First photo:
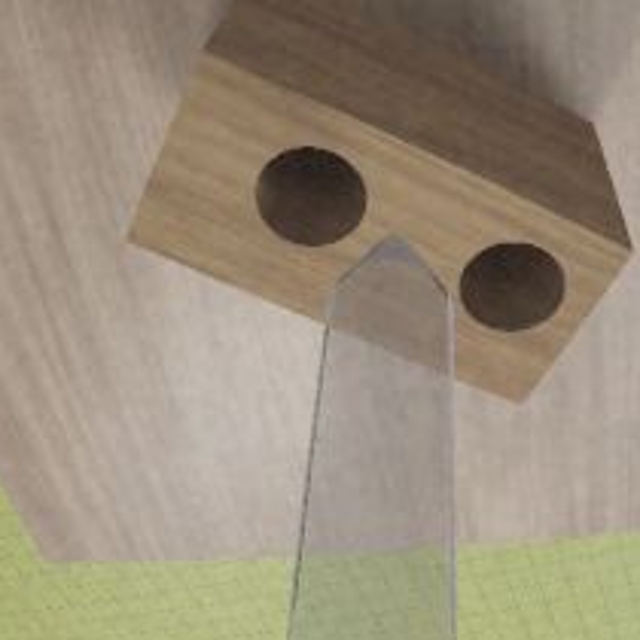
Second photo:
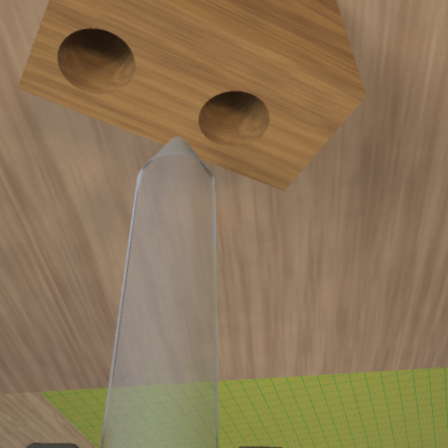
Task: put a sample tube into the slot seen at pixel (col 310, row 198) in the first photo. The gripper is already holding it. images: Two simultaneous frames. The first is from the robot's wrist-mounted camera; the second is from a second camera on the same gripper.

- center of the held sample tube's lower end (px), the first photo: [394, 244]
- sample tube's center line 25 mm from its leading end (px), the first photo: [387, 360]
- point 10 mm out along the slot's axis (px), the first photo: [302, 230]
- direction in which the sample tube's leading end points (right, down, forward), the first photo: [0.00, -0.64, 0.77]
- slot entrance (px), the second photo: [234, 120]
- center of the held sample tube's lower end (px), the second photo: [178, 144]
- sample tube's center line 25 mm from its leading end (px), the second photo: [173, 216]
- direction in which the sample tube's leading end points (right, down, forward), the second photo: [0.00, -0.64, 0.77]
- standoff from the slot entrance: 11.2 mm
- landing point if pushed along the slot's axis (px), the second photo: [179, 114]
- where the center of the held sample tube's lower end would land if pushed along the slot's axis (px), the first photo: [397, 207]
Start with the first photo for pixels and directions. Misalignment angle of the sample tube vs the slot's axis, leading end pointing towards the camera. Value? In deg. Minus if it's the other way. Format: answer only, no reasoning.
5
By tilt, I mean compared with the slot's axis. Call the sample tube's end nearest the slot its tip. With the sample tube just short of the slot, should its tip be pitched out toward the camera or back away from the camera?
Back away from the camera
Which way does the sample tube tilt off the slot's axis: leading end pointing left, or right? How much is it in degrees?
1° left
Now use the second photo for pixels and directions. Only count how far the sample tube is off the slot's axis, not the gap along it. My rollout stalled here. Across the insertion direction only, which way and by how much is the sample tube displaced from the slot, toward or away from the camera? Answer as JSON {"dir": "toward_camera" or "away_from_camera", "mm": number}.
{"dir": "toward_camera", "mm": 1.9}
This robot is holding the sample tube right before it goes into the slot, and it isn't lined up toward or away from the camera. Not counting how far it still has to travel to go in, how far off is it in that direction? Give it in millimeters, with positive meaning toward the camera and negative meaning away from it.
+1.9 mm
